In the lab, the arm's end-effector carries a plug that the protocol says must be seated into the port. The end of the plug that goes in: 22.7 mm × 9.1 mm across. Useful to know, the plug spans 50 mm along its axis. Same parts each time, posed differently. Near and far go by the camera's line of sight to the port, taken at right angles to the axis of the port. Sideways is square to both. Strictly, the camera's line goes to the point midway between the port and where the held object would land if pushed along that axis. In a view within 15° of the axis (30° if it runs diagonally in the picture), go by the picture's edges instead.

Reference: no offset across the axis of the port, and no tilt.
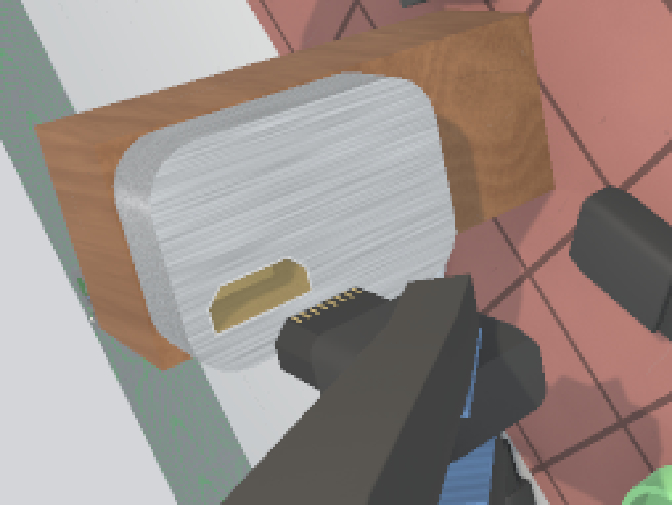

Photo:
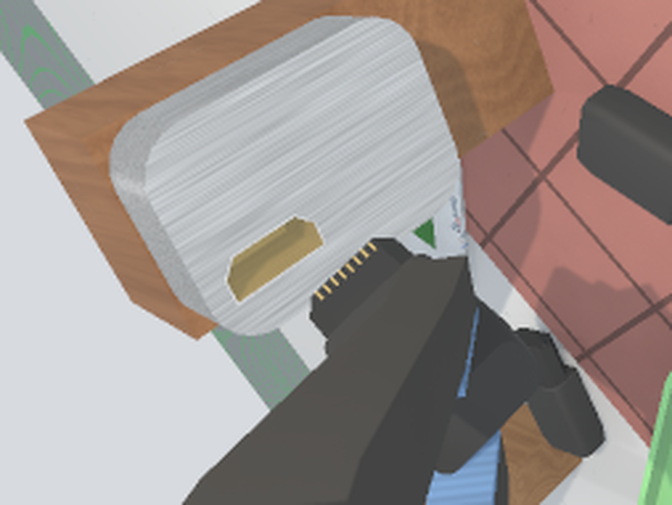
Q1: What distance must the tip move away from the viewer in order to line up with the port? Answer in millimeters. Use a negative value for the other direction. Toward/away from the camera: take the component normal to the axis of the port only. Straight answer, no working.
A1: -1.5
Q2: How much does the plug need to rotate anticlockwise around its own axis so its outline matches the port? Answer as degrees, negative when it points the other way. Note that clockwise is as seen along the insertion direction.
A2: -17
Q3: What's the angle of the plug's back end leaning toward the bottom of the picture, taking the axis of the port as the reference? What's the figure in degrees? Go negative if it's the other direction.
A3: +13
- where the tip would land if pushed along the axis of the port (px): (281, 251)
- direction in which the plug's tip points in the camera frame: [-0.54, -0.33, 0.77]

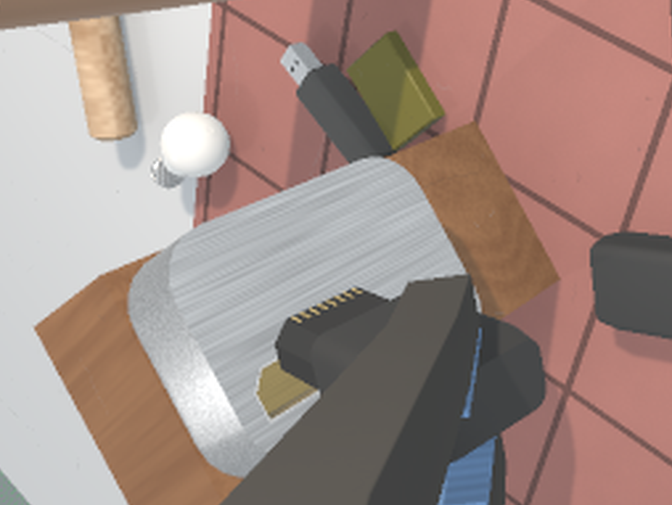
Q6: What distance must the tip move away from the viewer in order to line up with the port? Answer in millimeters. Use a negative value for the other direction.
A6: 0.0
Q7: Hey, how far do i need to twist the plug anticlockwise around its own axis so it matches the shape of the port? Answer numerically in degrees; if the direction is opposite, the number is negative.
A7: 0
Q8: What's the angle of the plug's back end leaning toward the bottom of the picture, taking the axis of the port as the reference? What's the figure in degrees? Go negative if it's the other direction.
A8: +27
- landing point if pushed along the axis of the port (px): (289, 342)
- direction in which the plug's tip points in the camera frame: [-0.68, -0.14, 0.72]

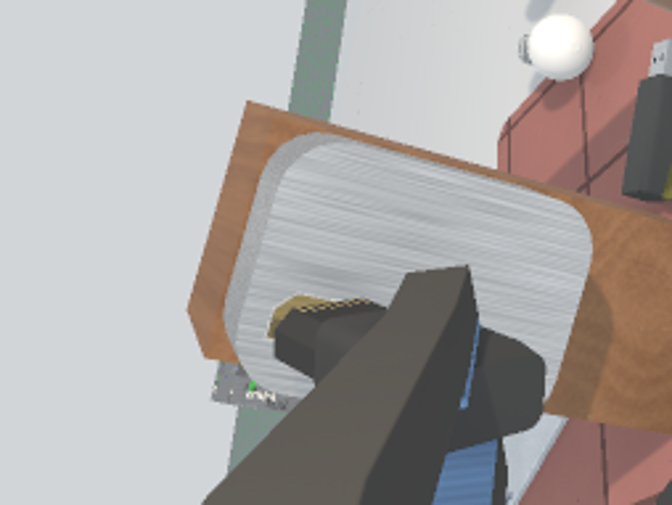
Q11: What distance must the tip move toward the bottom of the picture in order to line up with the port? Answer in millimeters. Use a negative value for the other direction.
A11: +1.1
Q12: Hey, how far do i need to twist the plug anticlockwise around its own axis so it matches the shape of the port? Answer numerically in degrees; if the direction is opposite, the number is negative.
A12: -14
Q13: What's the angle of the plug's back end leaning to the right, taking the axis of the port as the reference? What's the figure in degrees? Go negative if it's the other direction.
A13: +18
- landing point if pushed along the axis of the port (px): (322, 320)
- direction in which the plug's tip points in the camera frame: [-0.68, -0.14, 0.72]

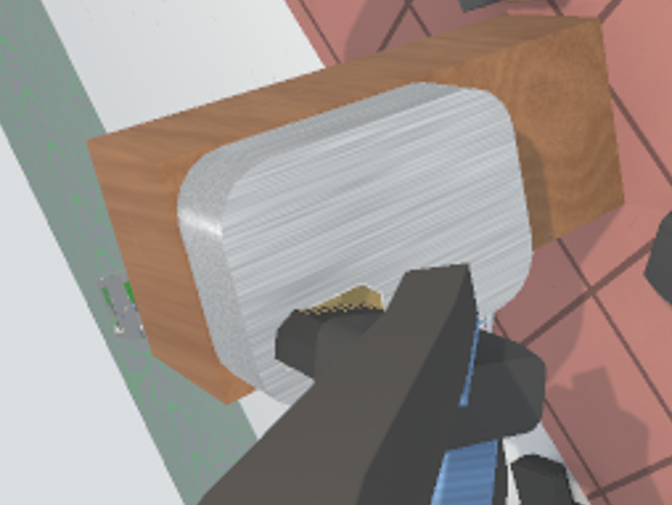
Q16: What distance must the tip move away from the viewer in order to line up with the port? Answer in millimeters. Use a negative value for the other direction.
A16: +1.7
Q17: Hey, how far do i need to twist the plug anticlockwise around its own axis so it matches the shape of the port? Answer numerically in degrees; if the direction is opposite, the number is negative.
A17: +19
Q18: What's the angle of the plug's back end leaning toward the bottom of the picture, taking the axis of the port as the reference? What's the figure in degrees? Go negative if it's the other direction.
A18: -1
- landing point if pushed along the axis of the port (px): (323, 326)
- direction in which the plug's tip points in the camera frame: [-0.68, -0.12, 0.73]

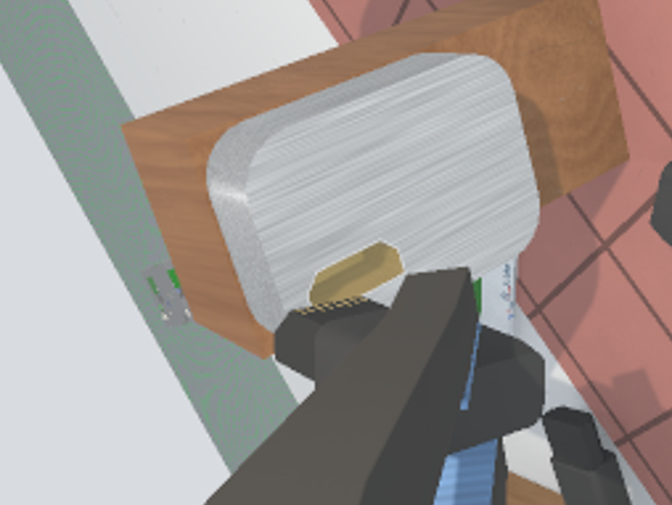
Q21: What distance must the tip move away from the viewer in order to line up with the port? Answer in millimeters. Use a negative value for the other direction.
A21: +11.2
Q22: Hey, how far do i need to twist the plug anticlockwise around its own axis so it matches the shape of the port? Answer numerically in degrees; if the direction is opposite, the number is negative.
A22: +17
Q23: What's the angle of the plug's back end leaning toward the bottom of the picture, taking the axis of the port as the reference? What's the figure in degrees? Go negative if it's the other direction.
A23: +1
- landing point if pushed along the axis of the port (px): (291, 309)
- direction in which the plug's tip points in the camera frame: [-0.68, -0.14, 0.72]
